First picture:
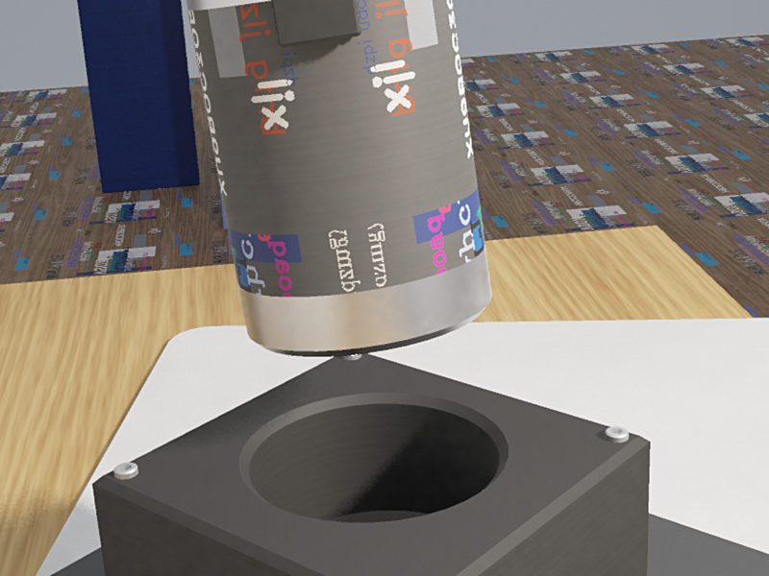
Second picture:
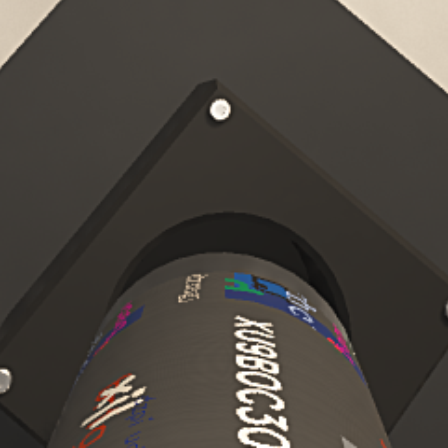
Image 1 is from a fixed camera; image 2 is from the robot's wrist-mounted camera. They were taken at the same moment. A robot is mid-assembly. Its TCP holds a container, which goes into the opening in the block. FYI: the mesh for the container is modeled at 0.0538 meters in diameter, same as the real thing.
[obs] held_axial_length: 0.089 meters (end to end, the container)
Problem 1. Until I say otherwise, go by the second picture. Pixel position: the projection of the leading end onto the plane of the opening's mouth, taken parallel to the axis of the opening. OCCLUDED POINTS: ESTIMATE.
[207, 339]
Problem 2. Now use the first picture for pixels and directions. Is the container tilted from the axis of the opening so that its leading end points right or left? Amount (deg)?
6° right
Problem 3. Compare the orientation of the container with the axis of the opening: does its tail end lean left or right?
left
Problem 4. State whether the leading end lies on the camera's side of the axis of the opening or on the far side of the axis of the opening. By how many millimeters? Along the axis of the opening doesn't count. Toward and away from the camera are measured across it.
5 mm to the far side
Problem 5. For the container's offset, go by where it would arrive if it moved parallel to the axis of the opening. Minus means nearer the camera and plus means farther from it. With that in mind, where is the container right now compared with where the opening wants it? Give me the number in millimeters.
+5 mm
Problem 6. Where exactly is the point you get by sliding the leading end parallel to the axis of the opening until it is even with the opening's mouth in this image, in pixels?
[377, 440]
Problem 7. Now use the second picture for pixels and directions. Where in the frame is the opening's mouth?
[228, 343]
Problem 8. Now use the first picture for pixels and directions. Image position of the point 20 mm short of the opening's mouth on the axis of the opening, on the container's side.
[368, 370]
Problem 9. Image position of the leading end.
[370, 320]
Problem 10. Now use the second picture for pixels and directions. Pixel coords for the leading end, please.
[221, 388]
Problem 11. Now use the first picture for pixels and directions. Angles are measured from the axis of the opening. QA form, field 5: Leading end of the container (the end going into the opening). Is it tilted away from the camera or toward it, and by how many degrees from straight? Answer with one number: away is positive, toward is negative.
-7°
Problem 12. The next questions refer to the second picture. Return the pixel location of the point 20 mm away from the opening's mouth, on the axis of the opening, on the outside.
[239, 373]
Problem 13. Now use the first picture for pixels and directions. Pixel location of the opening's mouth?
[373, 451]
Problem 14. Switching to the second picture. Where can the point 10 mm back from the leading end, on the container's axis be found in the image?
[221, 415]
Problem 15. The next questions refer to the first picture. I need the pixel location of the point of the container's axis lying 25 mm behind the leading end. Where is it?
[352, 208]
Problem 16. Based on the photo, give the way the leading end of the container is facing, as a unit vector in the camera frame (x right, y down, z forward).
[0.15, 0.96, 0.24]
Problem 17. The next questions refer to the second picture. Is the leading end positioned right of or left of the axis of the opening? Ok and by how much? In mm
4 mm left
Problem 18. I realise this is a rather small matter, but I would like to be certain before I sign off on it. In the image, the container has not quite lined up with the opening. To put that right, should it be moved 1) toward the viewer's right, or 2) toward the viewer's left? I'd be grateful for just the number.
1
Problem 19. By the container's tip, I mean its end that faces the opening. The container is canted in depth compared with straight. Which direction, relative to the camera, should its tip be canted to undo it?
Away from the camera
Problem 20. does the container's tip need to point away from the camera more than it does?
yes
